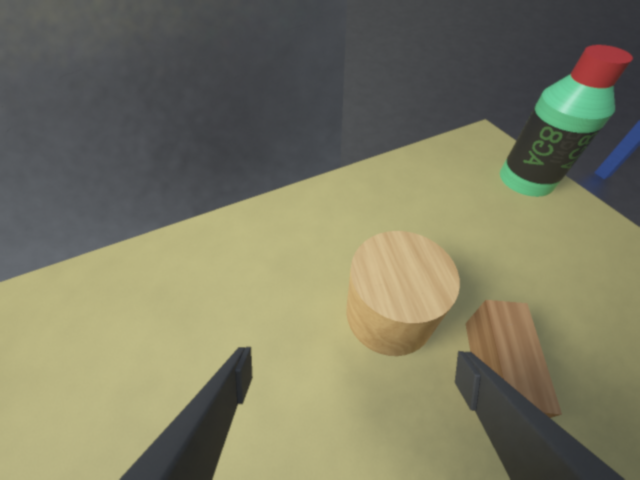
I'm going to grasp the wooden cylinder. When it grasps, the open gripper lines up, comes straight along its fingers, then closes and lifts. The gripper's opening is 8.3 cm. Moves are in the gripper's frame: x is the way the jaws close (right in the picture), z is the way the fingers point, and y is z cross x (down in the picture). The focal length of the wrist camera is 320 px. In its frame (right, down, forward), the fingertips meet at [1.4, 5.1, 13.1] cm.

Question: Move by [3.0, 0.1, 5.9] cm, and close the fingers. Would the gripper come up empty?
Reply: No.

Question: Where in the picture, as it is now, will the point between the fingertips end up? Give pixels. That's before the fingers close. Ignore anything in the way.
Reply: [397, 305]

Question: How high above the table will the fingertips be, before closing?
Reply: 3.8 cm

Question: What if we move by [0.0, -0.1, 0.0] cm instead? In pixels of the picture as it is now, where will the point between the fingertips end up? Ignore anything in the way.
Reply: [353, 362]

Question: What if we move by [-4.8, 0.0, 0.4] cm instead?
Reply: [238, 355]
